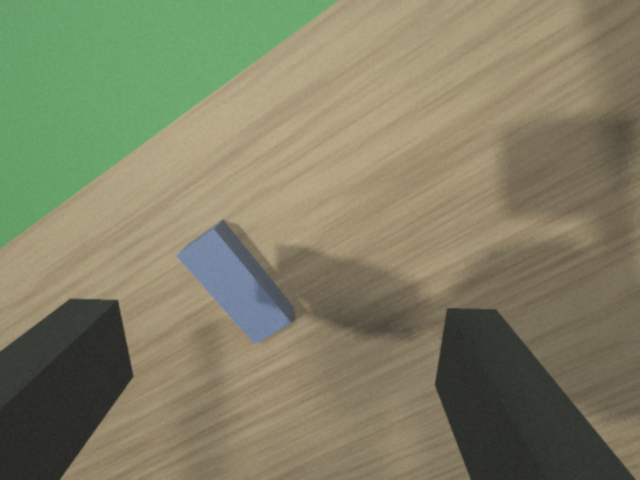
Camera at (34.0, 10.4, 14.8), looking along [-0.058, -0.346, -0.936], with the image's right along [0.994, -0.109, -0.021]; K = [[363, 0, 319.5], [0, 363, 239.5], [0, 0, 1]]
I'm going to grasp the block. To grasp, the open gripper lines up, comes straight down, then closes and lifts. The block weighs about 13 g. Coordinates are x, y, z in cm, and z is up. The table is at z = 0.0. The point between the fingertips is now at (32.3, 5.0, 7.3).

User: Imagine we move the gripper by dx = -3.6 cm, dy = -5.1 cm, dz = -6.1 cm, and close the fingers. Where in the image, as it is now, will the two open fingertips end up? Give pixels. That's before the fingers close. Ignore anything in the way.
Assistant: (153, 357) and (321, 362)

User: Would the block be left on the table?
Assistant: Yes

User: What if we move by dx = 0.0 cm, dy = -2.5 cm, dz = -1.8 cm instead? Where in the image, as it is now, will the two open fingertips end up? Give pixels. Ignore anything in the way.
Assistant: (178, 371) and (423, 378)

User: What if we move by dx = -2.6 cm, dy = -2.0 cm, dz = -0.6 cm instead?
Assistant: (70, 391) and (339, 399)

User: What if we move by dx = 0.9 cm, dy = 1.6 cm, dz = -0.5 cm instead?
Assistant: (151, 268) and (470, 275)

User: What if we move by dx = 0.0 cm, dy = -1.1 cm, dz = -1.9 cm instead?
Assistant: (169, 332) and (422, 339)

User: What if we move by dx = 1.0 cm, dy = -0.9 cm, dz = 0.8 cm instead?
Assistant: (162, 387) and (493, 397)

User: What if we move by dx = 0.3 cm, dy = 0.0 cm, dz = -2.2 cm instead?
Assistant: (173, 295) and (429, 301)

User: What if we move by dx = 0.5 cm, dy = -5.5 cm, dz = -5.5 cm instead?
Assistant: (238, 367) and (415, 372)

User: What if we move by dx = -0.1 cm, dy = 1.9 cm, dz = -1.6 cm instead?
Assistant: (133, 246) and (419, 253)
